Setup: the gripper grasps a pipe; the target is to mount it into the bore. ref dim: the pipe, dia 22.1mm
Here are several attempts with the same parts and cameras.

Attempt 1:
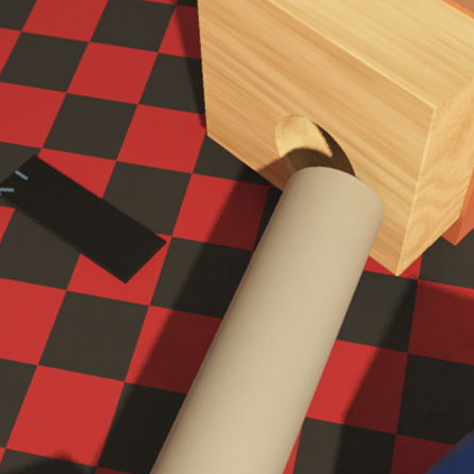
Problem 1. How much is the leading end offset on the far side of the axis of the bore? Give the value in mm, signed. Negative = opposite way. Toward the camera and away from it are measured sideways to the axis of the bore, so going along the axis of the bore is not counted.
-3.7
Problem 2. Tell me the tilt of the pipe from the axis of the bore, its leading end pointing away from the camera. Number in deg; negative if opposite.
9
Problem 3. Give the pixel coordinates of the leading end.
[334, 202]

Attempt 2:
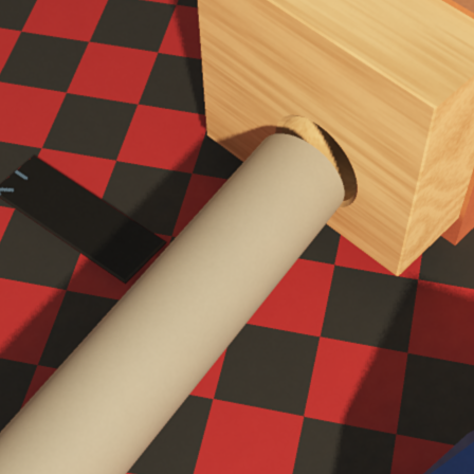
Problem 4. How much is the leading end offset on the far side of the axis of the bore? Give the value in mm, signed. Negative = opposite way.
-0.1
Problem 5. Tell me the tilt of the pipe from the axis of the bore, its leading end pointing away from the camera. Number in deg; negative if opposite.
5
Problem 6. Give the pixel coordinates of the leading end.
[301, 173]

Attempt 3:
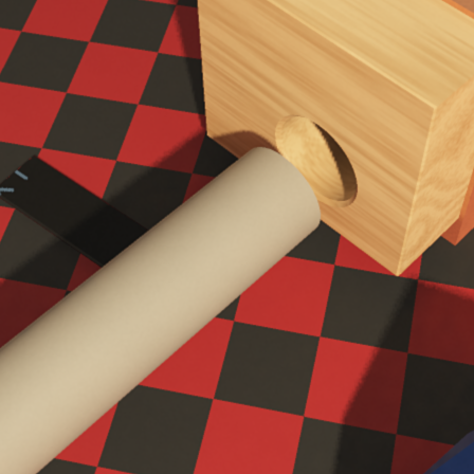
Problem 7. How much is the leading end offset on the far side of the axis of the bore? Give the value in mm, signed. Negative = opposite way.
0.1
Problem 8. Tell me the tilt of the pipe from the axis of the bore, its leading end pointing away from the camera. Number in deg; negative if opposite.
0
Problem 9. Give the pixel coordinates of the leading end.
[282, 190]

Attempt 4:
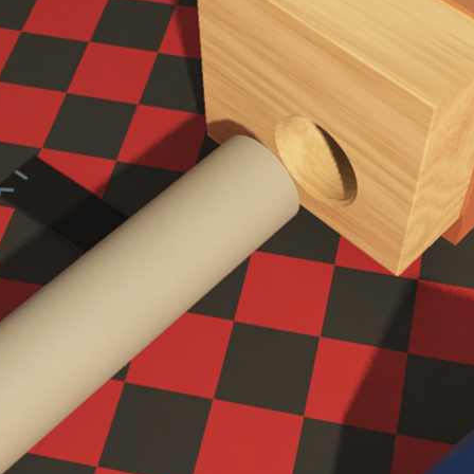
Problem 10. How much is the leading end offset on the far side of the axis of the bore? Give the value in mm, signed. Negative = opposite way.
3.4
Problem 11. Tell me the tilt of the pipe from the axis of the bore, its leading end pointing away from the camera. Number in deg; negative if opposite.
0
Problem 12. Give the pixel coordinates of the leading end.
[261, 177]

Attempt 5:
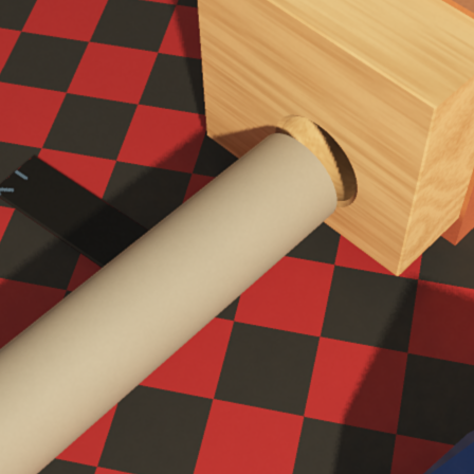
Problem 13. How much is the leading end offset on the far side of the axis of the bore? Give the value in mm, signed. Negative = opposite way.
0.0
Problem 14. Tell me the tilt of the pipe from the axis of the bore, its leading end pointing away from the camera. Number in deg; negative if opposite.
0
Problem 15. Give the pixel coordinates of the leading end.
[298, 176]

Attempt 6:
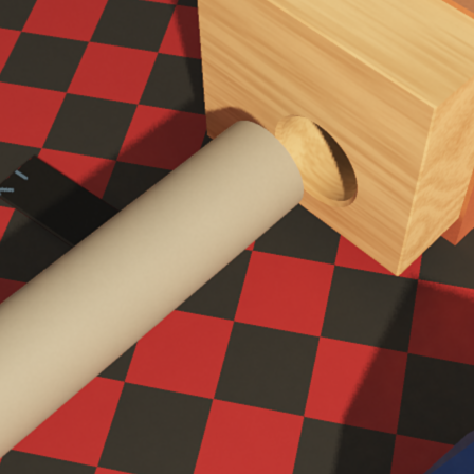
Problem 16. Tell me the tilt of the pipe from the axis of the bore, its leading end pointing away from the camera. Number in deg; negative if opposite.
0
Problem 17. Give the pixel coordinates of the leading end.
[265, 164]

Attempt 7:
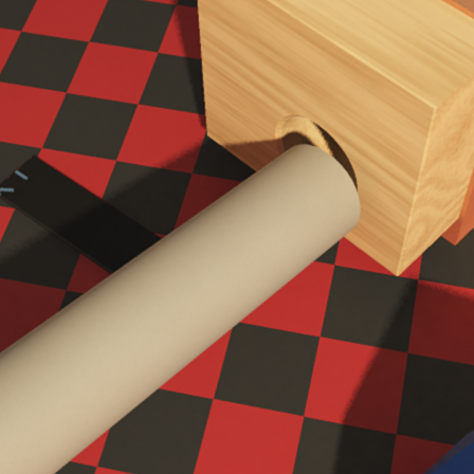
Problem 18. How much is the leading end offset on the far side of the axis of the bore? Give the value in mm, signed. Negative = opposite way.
-3.3
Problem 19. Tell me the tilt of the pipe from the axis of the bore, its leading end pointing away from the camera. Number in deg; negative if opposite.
8
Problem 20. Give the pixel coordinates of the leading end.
[319, 190]

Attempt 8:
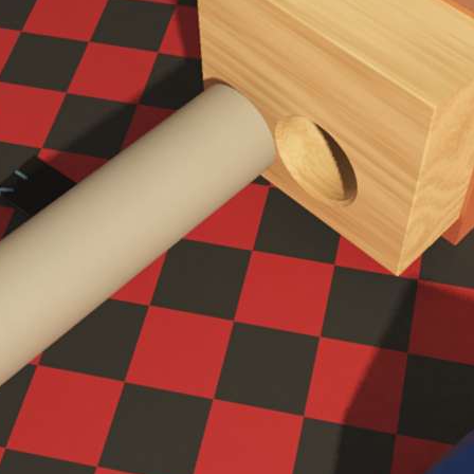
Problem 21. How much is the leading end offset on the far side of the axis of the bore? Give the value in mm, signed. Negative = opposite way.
6.7
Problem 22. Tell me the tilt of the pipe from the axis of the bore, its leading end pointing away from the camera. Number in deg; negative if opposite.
0
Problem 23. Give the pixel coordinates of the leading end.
[239, 127]
